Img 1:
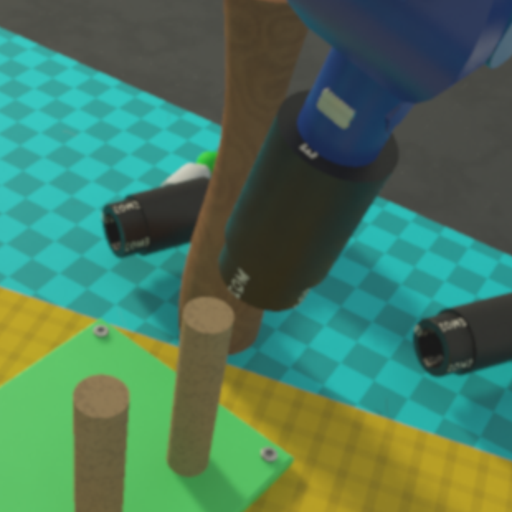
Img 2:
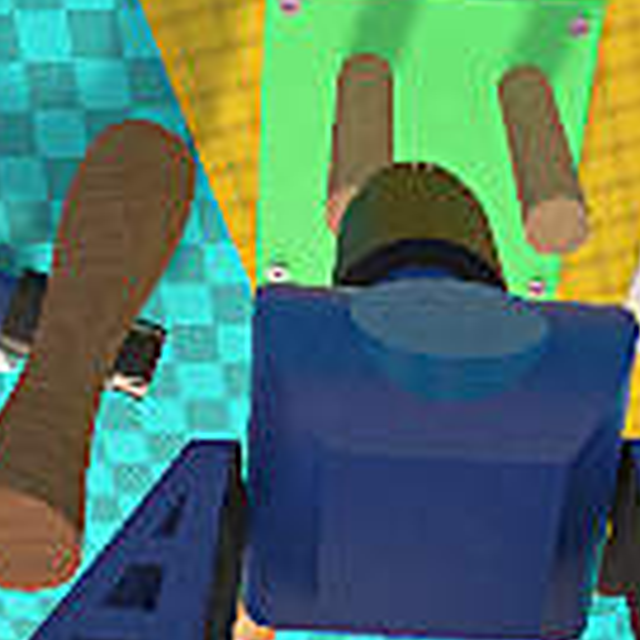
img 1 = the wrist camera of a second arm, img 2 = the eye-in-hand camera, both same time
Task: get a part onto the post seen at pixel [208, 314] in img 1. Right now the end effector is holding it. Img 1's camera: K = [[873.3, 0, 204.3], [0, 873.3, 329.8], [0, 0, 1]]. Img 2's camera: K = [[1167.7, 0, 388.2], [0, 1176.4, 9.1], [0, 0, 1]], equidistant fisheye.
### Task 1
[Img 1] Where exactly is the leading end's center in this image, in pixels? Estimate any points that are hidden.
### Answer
(263, 273)
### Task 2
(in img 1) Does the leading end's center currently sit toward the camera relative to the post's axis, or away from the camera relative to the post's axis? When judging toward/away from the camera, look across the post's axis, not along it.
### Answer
Toward
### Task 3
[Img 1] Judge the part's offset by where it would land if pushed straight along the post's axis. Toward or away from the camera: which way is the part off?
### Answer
Toward the camera
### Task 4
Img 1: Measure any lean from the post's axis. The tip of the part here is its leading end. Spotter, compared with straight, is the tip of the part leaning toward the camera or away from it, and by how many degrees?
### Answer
Away from the camera, 6°
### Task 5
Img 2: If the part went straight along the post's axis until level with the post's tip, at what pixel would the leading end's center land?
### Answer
(410, 132)
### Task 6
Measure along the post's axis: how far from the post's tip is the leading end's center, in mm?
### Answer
29.1 mm
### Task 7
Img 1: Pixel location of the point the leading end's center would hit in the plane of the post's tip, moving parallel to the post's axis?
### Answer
(244, 370)
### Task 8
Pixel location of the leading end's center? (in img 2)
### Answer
(413, 223)
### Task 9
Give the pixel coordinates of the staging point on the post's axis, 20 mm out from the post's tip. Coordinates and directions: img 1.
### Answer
(217, 250)
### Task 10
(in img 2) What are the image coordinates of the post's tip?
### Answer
(359, 215)
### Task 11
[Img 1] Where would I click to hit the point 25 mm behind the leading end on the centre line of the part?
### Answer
(310, 187)
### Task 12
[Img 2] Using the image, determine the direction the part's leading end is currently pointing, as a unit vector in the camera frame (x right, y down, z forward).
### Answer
[0.00, -0.14, 0.99]
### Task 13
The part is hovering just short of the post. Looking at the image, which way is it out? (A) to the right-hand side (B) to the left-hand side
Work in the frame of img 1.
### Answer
A
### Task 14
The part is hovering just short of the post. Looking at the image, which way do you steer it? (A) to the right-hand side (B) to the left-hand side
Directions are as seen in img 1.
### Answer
B
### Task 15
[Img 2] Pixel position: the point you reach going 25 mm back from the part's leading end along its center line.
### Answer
(417, 285)
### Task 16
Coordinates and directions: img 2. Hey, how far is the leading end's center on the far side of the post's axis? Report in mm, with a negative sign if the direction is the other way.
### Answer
-16.5
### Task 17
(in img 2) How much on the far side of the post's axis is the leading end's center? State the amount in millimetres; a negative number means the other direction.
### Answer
-16.5
